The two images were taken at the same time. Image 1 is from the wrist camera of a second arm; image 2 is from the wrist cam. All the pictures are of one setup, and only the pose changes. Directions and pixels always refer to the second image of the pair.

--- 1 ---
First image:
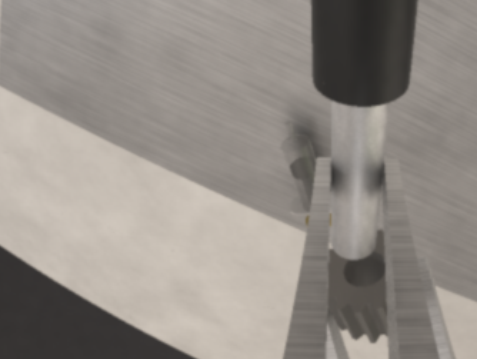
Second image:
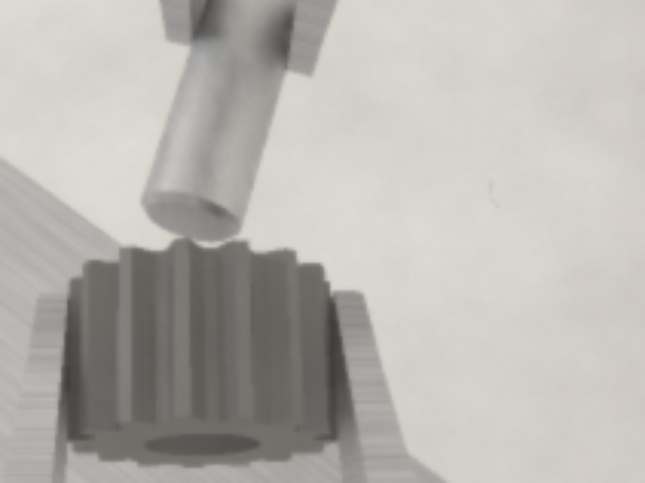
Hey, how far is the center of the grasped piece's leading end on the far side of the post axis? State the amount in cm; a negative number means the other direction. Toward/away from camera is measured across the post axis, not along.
-0.3
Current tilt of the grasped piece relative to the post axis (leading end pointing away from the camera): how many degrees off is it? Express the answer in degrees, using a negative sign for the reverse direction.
+2
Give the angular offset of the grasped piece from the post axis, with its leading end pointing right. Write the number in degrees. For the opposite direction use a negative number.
-16

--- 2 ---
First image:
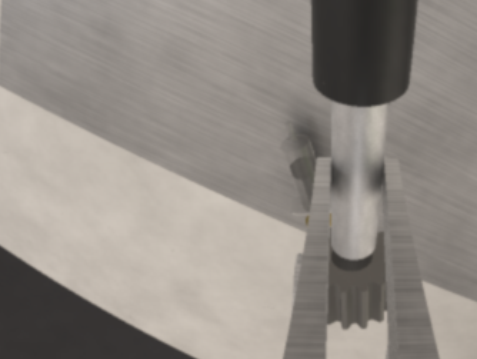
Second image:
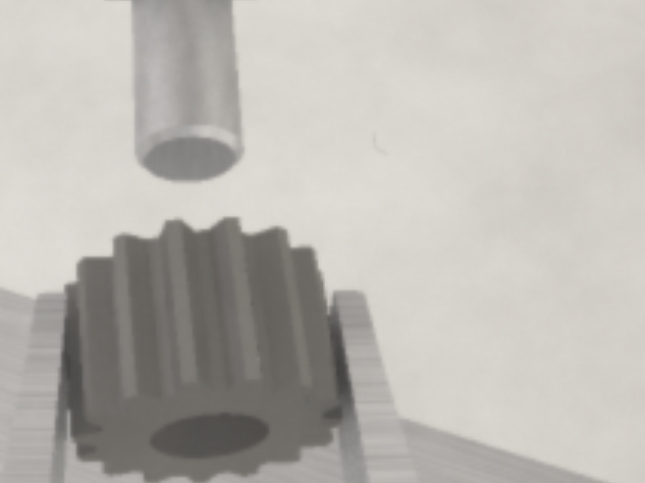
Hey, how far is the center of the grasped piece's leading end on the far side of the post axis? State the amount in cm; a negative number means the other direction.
+0.6
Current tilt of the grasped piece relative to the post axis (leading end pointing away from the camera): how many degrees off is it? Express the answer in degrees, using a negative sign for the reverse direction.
+6
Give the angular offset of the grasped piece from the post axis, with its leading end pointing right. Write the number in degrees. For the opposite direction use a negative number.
-3
